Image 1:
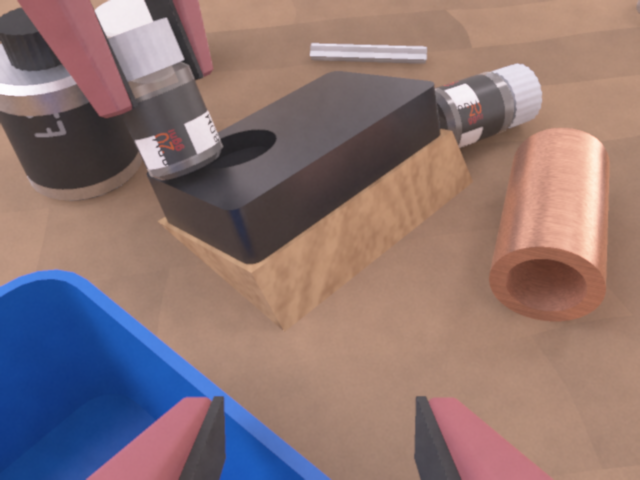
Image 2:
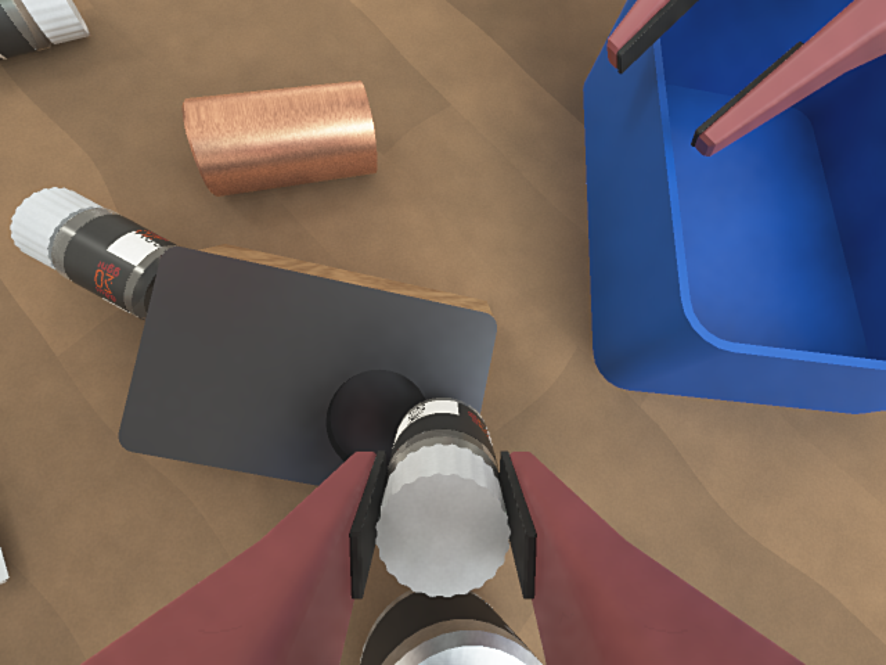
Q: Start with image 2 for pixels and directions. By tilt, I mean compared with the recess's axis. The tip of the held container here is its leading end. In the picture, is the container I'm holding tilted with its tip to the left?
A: No
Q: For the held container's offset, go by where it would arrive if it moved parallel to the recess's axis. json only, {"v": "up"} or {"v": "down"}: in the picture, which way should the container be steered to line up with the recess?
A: {"v": "up"}
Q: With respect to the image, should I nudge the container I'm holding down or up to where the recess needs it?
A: up
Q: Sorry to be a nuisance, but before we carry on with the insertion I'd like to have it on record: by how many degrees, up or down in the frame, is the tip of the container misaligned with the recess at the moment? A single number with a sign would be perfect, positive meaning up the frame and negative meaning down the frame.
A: +10.7°
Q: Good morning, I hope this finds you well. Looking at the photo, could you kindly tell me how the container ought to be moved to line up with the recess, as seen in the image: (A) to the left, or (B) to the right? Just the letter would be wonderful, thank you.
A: A
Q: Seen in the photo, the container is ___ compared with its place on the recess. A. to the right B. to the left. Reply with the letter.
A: A
